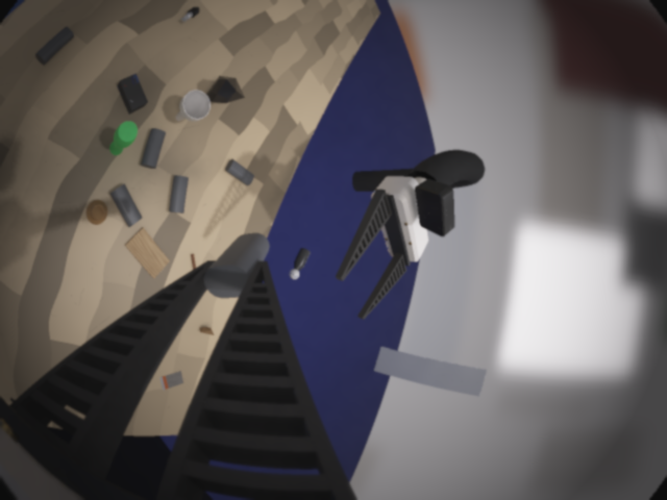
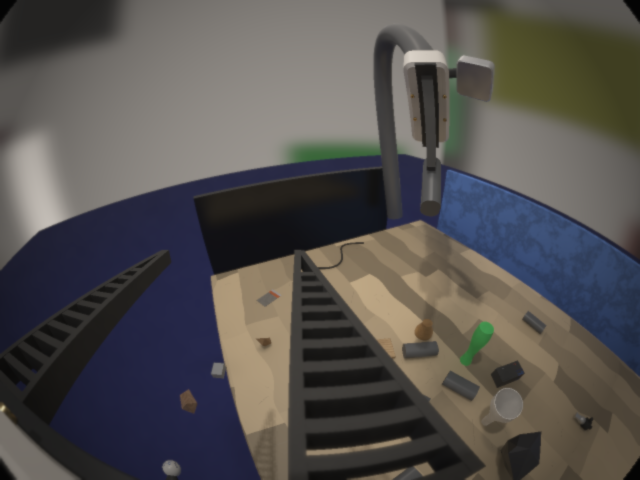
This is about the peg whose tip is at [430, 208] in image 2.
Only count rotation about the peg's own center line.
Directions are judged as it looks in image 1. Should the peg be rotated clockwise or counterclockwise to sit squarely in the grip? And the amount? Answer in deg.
clockwise, 7 degrees
